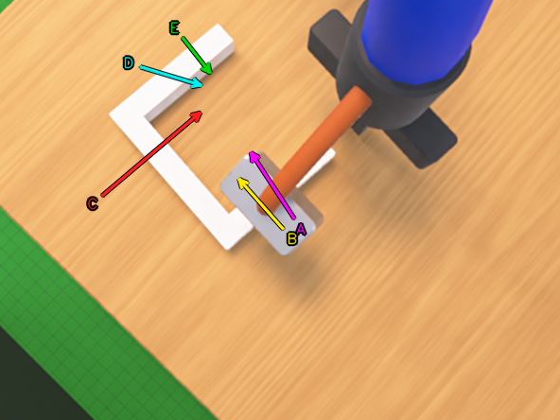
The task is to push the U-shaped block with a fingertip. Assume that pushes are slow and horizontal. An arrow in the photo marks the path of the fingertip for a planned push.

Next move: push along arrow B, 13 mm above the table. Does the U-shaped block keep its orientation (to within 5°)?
Yes
